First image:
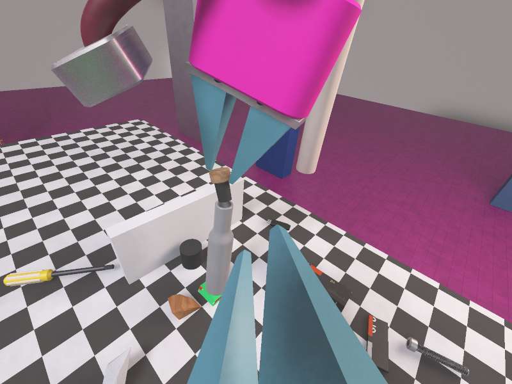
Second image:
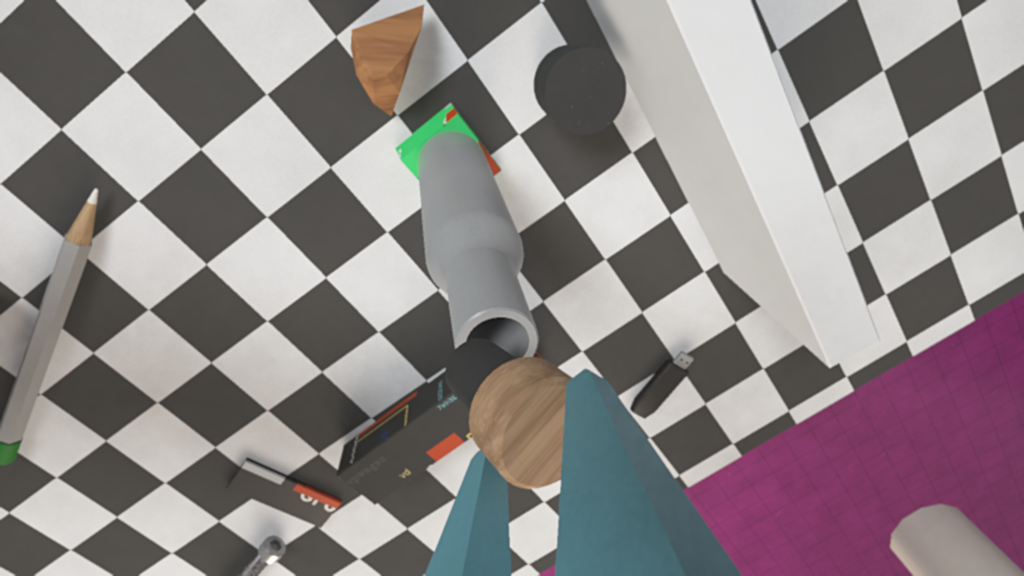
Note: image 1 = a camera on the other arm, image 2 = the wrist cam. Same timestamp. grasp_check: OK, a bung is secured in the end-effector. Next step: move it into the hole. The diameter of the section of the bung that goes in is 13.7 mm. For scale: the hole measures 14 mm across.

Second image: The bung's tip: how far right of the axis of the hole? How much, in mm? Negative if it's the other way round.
-6

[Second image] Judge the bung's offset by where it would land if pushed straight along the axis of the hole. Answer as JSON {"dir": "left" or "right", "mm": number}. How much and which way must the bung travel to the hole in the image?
{"dir": "right", "mm": 6}

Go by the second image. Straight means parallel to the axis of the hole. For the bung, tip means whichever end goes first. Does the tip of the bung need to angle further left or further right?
Further right

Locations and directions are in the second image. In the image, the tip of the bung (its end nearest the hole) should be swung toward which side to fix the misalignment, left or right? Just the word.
right

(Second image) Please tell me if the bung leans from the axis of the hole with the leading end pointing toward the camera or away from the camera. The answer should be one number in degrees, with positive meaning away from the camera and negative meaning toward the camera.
11

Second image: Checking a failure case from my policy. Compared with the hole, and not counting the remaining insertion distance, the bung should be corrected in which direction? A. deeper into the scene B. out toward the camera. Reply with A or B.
A

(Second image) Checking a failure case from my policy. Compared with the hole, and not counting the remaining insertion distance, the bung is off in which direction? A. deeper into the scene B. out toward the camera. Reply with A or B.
B
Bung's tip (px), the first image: (225, 200)
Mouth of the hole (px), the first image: (224, 203)
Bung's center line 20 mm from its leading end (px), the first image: (221, 179)
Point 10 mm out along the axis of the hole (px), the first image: (225, 195)
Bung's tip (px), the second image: (474, 368)
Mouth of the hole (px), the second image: (497, 344)
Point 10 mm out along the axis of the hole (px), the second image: (504, 373)
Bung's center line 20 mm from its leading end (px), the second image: (521, 409)
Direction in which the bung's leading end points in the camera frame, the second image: [-0.46, -0.24, 0.86]
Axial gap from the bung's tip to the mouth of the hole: 8 mm
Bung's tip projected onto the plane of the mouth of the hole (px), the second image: (470, 345)
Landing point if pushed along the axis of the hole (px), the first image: (224, 207)
